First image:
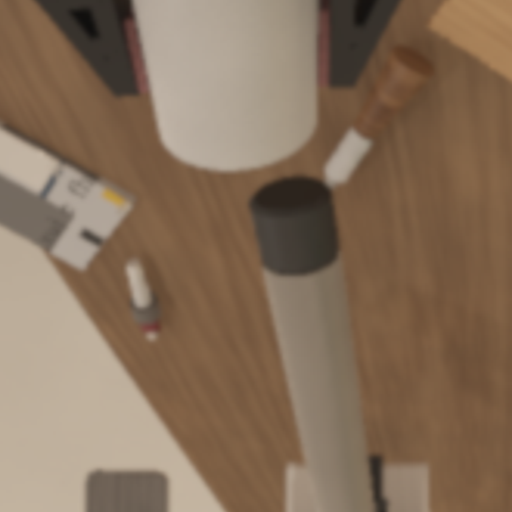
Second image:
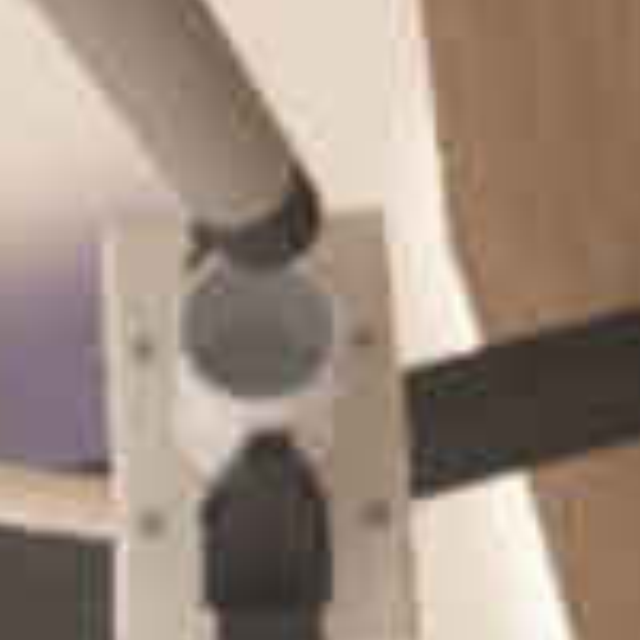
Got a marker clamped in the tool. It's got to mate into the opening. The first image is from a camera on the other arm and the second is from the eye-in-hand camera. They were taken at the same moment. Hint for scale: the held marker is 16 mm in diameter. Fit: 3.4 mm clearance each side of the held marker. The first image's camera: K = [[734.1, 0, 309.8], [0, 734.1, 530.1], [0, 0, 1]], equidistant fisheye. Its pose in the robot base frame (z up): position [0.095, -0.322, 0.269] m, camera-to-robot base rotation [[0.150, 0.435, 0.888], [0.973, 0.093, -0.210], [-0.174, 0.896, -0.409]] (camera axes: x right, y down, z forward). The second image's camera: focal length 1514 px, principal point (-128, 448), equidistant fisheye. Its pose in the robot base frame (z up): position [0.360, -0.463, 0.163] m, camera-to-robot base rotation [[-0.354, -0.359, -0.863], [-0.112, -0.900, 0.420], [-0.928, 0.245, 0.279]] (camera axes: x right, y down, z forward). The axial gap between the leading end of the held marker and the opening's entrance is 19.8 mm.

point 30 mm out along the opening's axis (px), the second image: (261, 252)
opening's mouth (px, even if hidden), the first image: (238, 120)

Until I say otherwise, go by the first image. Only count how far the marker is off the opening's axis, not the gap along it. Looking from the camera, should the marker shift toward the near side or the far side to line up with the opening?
Near side

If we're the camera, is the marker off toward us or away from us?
away from us

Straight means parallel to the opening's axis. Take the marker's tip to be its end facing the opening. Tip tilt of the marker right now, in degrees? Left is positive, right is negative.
+7°

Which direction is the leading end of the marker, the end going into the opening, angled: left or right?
left
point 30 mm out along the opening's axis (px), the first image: (249, 235)

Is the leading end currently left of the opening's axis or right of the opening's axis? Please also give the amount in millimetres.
right, 8.1 mm

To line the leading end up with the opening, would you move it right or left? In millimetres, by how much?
left, 8.1 mm
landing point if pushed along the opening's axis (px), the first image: (286, 112)
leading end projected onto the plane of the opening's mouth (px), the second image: (268, 271)
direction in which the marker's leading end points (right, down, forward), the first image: [-0.14, -0.58, -0.80]
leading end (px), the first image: (289, 192)
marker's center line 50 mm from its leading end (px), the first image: (323, 383)
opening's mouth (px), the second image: (259, 323)
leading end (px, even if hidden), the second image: (270, 222)
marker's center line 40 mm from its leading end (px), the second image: (165, 64)

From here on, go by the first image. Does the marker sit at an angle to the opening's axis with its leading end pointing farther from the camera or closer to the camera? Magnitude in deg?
farther, 18°

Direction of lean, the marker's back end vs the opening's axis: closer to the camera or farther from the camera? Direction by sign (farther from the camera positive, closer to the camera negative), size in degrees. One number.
-18
